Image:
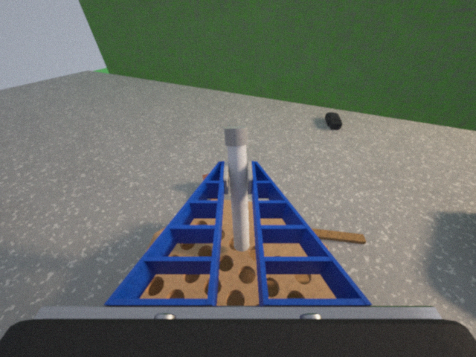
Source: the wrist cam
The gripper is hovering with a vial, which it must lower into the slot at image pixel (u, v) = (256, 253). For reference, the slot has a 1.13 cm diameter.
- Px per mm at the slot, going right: 1.4
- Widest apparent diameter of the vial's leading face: 14 px
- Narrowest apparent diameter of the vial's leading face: 10 px
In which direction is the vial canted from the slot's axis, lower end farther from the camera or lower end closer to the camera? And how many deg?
21 deg closer
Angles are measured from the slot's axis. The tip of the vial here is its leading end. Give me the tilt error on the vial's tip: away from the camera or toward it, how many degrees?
Toward the camera, 21°
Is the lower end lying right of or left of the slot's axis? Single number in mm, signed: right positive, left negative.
-10.8
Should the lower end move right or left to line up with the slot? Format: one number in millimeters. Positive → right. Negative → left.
10.8
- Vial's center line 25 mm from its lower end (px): [240, 215]
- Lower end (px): [241, 246]
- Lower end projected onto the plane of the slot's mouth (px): [241, 252]
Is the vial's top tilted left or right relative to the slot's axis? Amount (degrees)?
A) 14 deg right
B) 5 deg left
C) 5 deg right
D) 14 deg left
B
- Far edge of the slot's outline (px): [257, 245]
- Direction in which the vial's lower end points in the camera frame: [0.05, 0.93, 0.36]
